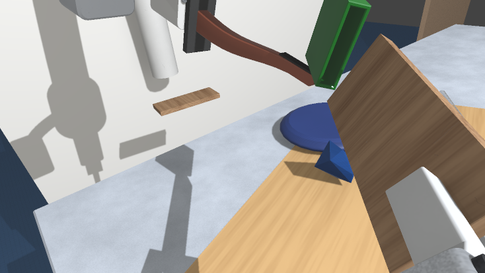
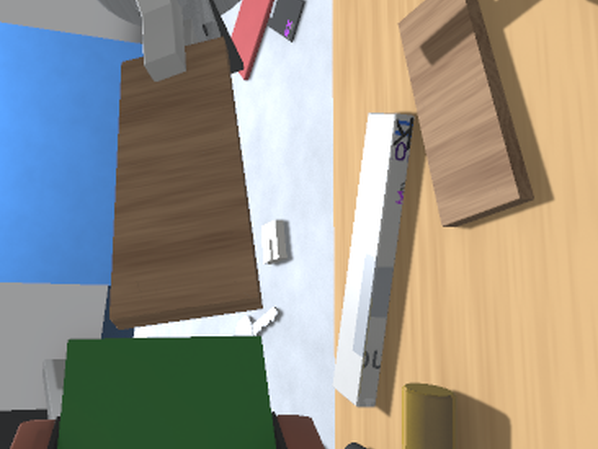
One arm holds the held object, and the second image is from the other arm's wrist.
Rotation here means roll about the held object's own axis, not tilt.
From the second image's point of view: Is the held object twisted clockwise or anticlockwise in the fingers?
Clockwise
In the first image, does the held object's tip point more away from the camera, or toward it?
Away
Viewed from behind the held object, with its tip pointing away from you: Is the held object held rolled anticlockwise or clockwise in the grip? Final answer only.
Anticlockwise
